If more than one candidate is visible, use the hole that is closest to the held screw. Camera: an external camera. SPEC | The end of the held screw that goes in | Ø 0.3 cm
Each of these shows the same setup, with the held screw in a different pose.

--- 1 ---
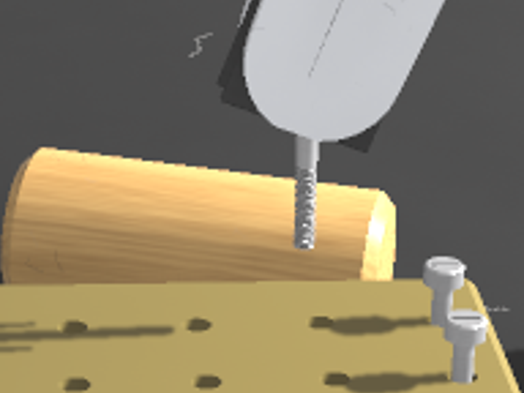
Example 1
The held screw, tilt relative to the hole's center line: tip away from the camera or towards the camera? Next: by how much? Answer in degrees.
towards, 5°
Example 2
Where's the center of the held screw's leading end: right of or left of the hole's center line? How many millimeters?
left, 2.7 mm
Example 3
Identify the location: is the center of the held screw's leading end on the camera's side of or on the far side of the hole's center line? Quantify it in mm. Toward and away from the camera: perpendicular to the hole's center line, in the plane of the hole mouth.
0.0 mm
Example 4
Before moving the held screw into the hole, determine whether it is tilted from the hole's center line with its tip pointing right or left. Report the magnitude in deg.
right, 1°

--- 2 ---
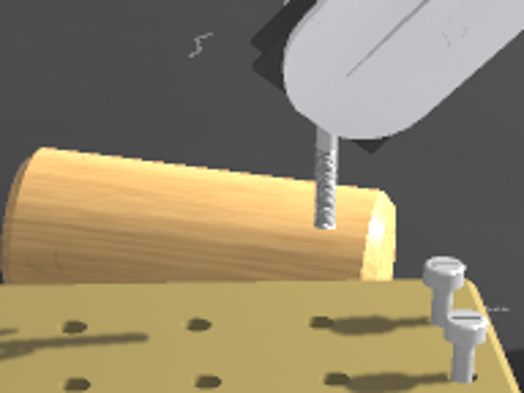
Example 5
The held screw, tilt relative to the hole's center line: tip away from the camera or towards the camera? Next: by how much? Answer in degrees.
towards, 1°
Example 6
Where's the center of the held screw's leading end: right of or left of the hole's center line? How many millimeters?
right, 0.1 mm
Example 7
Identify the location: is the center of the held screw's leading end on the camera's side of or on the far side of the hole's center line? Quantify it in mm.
camera's side, 1.0 mm
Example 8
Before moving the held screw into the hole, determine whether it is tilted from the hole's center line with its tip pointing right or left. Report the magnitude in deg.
right, 1°

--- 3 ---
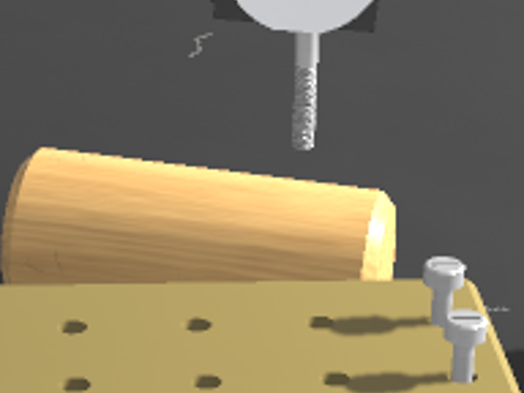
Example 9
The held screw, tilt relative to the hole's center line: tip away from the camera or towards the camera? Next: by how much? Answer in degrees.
towards, 1°
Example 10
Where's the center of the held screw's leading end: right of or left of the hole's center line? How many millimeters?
left, 3.3 mm
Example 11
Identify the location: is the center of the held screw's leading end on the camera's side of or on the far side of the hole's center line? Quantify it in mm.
far side, 0.2 mm
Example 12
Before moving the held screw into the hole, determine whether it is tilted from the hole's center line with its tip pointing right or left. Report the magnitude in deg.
0°

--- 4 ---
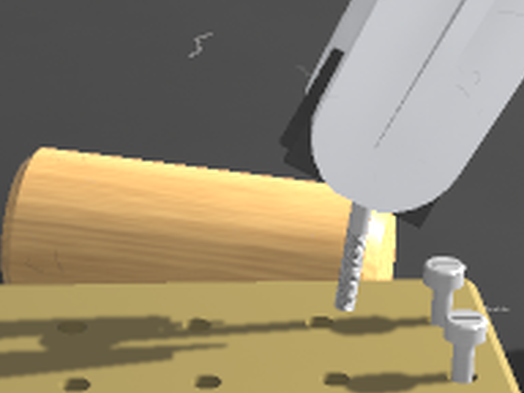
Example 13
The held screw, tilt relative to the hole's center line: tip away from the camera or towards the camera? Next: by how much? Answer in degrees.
towards, 1°
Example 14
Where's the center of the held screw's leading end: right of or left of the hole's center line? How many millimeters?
right, 3.3 mm
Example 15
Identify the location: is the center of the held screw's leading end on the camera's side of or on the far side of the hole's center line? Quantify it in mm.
far side, 0.4 mm
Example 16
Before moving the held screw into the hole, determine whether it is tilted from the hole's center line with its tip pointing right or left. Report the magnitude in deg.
left, 6°

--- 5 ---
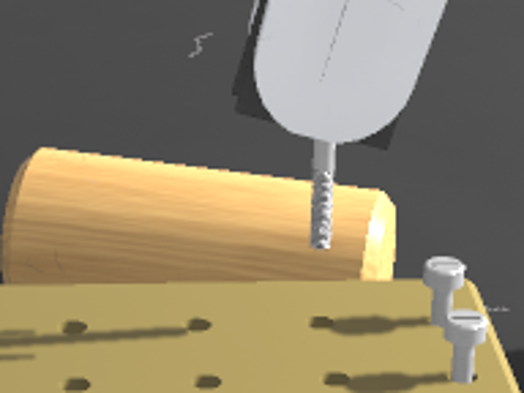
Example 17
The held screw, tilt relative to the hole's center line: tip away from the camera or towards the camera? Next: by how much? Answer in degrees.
0°
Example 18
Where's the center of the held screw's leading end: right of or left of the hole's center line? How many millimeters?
left, 0.5 mm
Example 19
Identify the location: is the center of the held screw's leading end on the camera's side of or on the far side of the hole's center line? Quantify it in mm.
camera's side, 0.1 mm
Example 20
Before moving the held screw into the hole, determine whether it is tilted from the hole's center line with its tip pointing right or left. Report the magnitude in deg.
0°

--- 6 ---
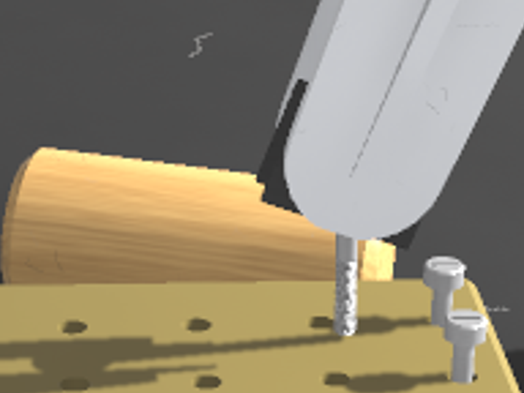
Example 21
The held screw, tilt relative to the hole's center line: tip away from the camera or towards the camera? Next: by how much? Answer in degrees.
away, 5°
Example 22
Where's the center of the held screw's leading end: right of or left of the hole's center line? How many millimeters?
right, 3.5 mm
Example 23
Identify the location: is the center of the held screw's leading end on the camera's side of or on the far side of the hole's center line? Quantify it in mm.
camera's side, 4.2 mm
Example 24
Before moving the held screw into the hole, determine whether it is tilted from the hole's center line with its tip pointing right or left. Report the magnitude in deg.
right, 1°

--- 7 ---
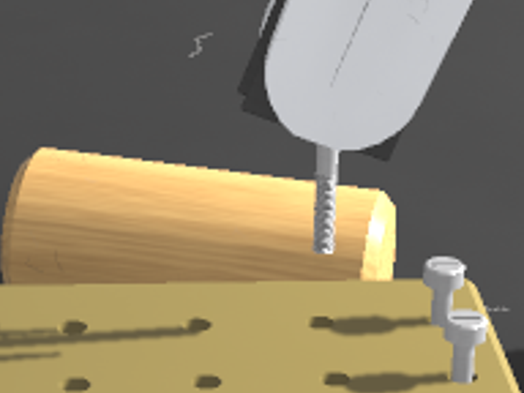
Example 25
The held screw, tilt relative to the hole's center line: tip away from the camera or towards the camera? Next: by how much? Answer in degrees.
0°
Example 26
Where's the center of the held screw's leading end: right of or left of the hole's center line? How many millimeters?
0.0 mm
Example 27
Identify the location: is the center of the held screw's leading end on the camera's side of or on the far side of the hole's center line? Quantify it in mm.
0.0 mm
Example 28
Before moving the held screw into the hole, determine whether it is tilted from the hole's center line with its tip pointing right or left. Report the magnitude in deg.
0°

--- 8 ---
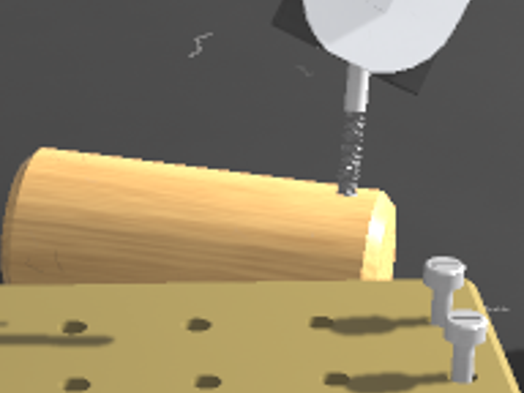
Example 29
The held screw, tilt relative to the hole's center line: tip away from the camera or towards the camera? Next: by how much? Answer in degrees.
towards, 18°
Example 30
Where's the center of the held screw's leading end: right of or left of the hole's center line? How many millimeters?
right, 2.8 mm
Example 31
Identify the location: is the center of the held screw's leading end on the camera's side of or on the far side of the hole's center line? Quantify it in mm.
camera's side, 0.7 mm
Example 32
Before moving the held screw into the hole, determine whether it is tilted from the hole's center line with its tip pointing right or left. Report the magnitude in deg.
left, 3°
